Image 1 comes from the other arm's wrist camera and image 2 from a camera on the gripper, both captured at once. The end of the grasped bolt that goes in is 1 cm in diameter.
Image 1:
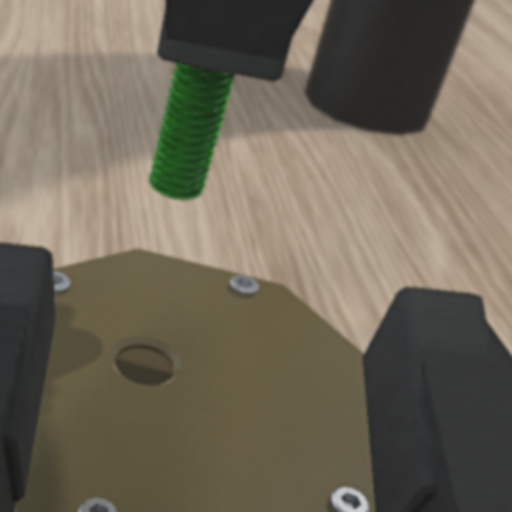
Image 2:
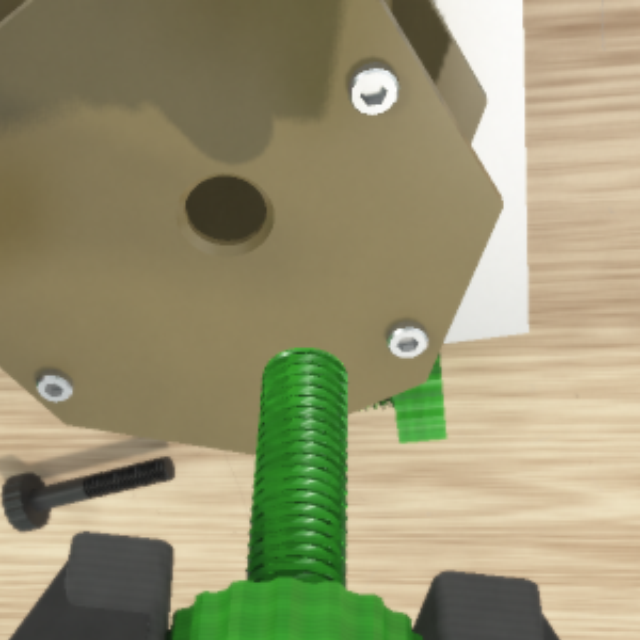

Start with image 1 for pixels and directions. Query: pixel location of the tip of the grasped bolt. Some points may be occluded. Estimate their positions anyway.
[175, 186]
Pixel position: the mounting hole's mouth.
[145, 359]
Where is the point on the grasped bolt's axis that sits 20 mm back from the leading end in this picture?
[202, 79]
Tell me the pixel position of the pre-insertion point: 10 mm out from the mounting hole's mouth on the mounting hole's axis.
[155, 316]
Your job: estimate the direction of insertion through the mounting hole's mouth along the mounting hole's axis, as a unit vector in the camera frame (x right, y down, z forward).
[-0.15, 0.83, 0.54]
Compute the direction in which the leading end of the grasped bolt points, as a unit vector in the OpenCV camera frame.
[-0.18, 0.82, 0.54]
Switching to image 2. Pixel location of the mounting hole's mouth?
[224, 216]
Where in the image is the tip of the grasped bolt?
[304, 376]
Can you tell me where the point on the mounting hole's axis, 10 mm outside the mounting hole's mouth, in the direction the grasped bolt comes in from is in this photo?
[219, 264]
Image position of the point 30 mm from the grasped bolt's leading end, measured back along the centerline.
[294, 599]
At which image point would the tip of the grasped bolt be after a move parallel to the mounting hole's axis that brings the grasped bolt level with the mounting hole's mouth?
[310, 217]
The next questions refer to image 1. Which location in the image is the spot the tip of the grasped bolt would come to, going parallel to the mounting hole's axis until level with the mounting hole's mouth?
[146, 320]
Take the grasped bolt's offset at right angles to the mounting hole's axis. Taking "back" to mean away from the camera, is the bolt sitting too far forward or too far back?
too far back
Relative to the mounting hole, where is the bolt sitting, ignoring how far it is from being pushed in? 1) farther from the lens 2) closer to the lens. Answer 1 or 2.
1
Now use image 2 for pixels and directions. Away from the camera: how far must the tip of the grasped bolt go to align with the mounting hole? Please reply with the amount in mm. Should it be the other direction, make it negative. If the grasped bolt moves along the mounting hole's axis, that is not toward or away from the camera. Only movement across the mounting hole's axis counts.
0.6
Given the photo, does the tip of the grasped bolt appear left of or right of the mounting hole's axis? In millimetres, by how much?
Right, 11.3 mm
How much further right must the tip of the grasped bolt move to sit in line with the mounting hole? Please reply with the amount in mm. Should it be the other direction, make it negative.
-11.3
